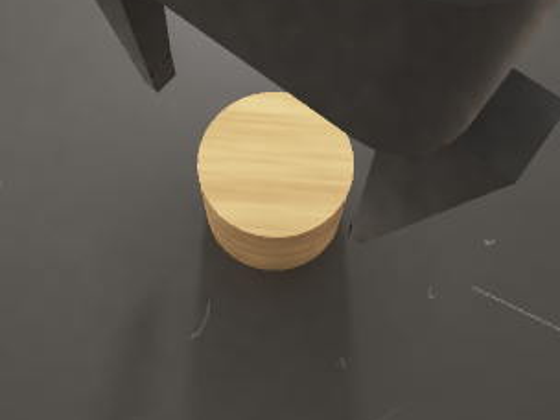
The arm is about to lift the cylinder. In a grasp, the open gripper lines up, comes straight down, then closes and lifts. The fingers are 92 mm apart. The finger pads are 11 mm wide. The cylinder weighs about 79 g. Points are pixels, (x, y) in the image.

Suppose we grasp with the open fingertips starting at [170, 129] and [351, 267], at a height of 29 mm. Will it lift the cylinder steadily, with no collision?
Yes
